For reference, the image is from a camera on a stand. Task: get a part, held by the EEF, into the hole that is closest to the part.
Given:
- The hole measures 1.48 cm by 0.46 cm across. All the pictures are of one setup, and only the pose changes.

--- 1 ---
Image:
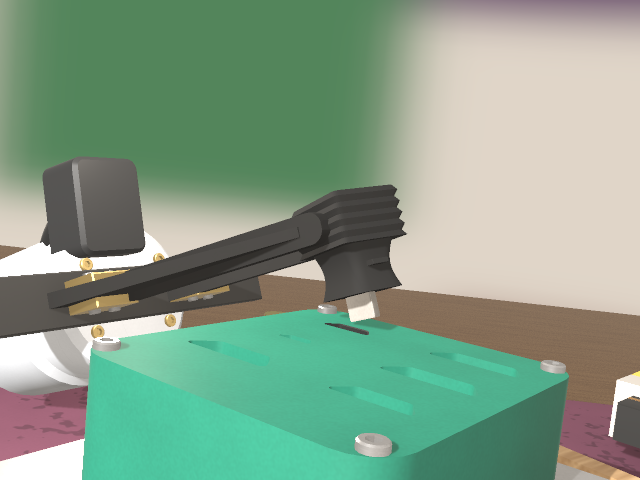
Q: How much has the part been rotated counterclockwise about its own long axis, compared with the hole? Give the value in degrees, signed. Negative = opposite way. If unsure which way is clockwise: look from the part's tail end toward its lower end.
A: -23
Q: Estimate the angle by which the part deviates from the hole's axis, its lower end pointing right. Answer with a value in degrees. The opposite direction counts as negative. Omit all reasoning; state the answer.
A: +18
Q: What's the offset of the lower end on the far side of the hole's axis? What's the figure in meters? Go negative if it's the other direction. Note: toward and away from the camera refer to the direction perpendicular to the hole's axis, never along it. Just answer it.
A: +0.0008
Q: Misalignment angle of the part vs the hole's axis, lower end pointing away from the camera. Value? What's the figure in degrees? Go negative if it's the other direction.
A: -12
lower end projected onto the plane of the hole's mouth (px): (366, 329)
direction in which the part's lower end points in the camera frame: [0.20, 0.97, -0.11]

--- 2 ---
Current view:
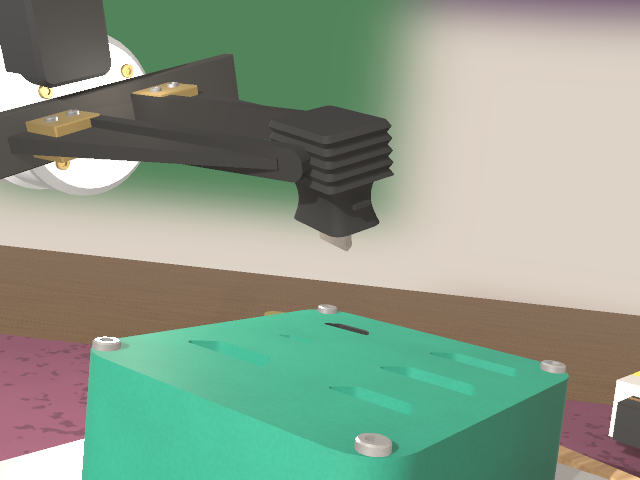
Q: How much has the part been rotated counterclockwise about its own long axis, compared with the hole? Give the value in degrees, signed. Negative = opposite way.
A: -17
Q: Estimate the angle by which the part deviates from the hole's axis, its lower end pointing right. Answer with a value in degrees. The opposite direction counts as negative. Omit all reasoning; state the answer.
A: +10
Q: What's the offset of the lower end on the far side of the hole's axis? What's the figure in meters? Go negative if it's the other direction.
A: -0.0009
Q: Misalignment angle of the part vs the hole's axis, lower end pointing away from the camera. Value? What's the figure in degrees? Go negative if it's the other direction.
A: +18
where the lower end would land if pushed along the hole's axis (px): (329, 326)
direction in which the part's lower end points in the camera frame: [0.09, 0.91, 0.40]

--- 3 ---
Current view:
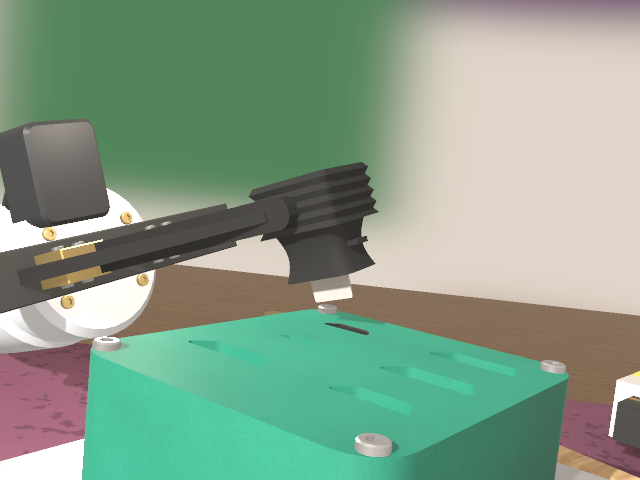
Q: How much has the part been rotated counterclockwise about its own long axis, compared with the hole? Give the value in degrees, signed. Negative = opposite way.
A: 0
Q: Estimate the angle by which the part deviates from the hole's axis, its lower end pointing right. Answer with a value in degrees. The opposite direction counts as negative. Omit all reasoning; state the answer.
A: +20
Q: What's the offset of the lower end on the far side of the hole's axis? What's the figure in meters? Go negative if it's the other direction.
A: -0.0027
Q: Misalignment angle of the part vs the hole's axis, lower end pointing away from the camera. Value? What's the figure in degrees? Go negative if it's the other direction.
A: -2
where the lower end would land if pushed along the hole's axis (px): (334, 328)
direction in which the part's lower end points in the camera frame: [0.24, 0.97, 0.05]

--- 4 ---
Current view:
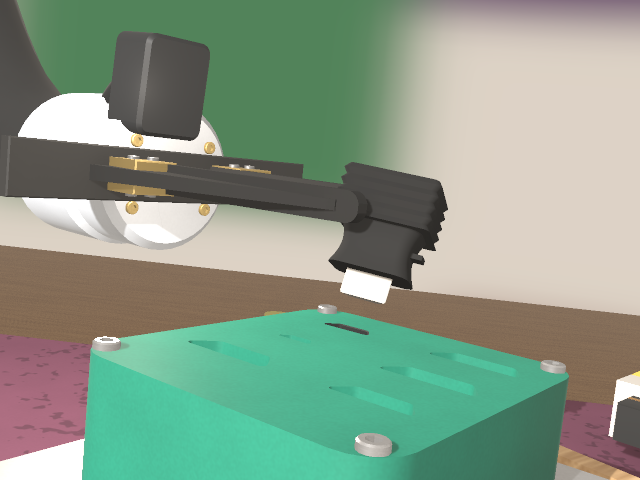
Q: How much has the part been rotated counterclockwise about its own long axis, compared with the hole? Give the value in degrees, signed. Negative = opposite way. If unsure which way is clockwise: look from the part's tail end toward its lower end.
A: +19
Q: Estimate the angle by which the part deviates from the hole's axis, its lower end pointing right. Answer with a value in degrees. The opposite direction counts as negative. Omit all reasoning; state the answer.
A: -11
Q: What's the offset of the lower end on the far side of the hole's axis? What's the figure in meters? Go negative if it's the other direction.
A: -0.0029
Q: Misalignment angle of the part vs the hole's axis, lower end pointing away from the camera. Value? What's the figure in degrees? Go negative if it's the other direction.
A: -19
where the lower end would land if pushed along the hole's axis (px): (359, 331)
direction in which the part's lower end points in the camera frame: [-0.30, 0.93, -0.21]

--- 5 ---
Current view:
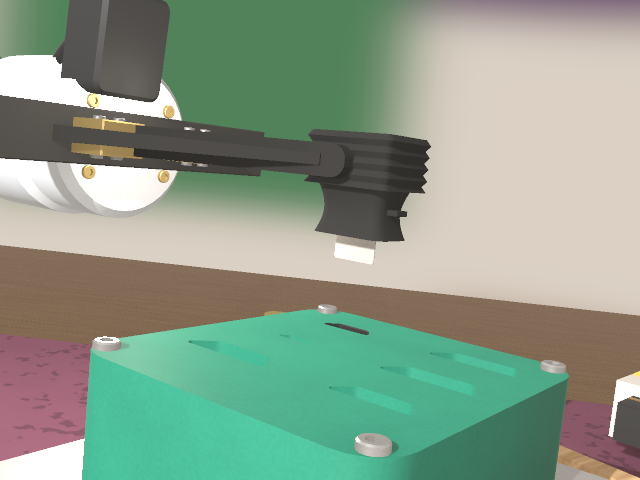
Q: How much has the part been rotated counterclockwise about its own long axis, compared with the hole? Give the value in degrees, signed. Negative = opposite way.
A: 0
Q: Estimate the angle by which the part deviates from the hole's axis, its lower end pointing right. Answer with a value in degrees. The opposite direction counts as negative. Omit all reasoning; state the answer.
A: 0
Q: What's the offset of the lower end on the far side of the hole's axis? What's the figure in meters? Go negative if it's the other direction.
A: 0.0000
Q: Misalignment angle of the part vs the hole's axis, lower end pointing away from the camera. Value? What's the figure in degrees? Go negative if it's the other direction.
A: 0
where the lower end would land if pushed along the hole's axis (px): (349, 328)
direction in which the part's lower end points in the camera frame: [-0.10, 0.99, 0.10]

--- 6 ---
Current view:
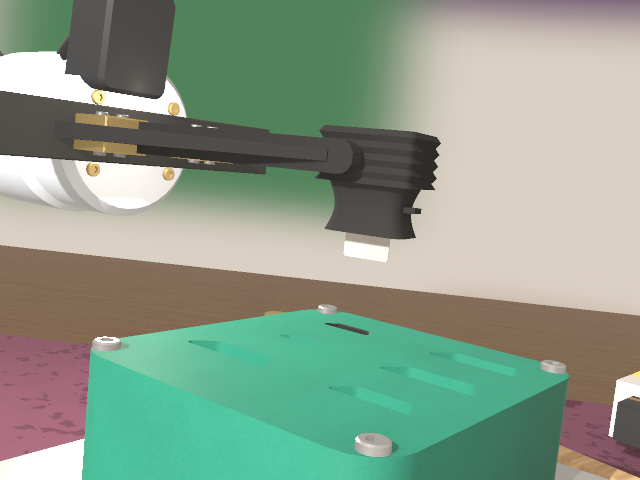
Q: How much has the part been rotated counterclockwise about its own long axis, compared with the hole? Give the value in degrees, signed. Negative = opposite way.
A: +11
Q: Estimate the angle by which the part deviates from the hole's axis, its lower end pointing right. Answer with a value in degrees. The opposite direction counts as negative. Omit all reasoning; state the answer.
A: 0
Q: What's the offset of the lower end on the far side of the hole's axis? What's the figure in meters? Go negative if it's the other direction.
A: -0.0019
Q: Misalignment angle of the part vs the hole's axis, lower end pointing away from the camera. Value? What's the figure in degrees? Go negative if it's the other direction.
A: 0
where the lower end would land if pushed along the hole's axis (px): (359, 330)
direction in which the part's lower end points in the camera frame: [-0.10, 0.99, 0.10]
